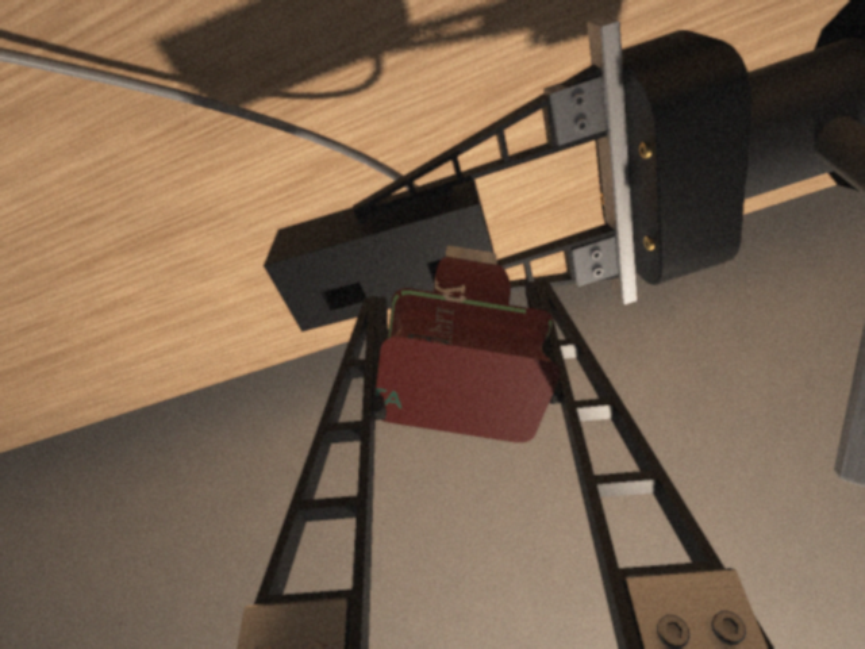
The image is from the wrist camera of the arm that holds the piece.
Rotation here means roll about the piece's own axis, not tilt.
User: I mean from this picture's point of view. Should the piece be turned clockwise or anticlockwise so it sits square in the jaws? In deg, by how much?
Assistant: 14.4 deg anticlockwise
